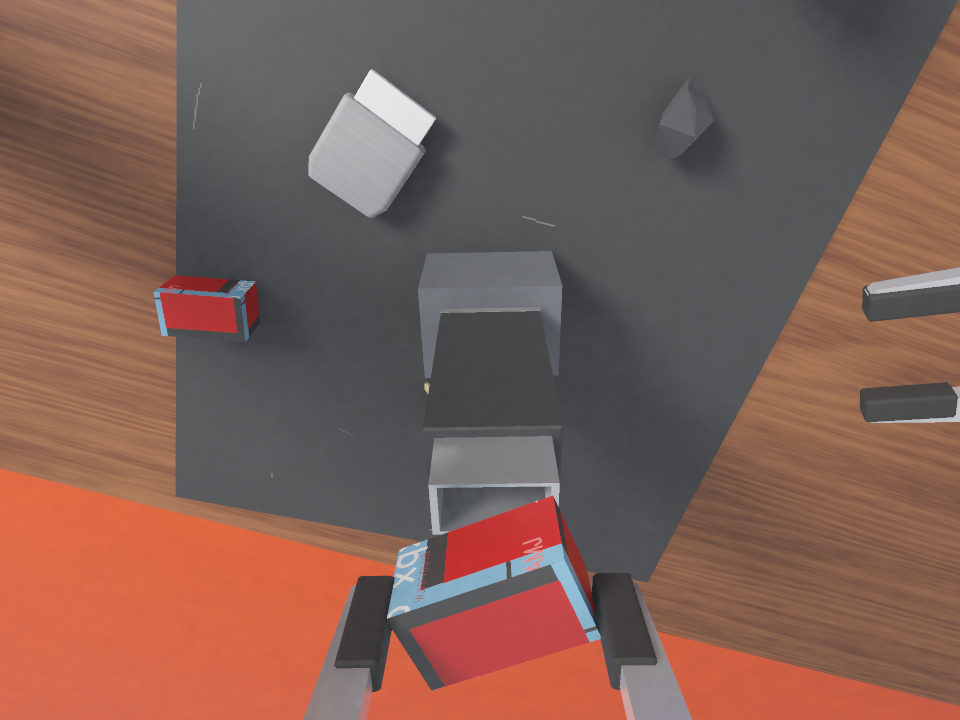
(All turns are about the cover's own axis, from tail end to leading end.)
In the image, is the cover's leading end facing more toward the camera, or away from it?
away

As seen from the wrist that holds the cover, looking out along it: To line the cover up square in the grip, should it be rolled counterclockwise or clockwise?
clockwise
